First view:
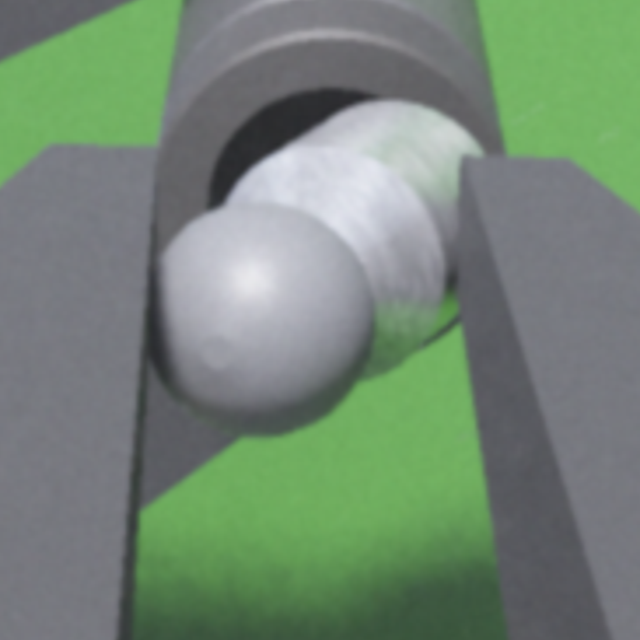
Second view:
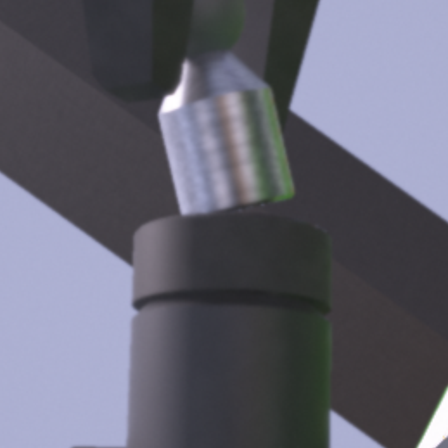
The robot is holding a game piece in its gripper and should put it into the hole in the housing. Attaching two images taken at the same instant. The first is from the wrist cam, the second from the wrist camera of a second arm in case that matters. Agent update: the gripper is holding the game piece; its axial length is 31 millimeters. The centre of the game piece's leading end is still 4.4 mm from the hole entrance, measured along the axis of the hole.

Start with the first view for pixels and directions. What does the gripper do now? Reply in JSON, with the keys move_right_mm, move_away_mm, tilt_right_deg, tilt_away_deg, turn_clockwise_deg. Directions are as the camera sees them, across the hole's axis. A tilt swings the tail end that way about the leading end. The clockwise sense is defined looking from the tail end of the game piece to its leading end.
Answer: {"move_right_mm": -4.2, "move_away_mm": 1.2, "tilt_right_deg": 19, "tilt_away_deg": 7, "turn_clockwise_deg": 0}

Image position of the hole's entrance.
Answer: (331, 206)

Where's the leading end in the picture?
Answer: (398, 210)

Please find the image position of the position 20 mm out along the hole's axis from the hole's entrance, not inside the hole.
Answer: (332, 332)

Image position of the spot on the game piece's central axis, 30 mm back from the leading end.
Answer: (222, 348)

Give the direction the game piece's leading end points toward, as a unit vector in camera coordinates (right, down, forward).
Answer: [0.34, -0.11, 0.93]

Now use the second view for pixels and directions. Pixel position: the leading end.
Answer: (239, 209)

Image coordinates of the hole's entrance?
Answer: (232, 236)

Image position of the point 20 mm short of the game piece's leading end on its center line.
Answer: (202, 49)

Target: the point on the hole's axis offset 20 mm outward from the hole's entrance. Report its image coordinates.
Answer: (236, 75)

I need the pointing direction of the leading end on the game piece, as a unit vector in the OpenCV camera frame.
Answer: [0.23, 0.97, 0.03]

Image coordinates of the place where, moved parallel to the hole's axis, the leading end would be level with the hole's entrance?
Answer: (238, 244)

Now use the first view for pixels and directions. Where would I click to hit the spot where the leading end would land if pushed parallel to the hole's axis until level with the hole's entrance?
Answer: (396, 185)

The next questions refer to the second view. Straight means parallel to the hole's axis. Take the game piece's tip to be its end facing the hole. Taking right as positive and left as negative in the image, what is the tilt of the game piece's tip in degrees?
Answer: 14°
